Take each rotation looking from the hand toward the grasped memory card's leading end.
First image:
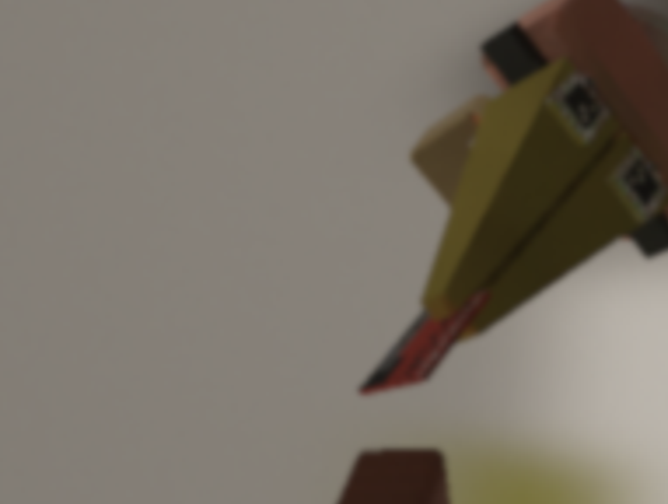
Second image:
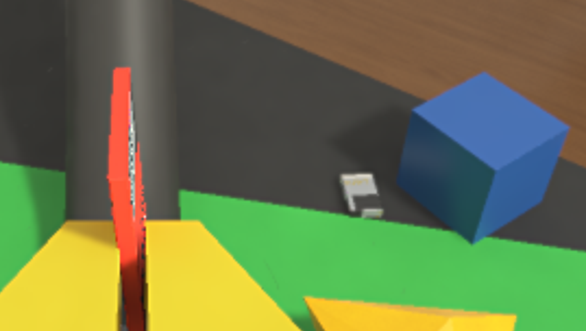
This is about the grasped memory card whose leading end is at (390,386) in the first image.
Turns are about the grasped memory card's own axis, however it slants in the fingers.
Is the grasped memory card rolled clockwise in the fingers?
no

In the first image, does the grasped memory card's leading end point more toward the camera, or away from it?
toward
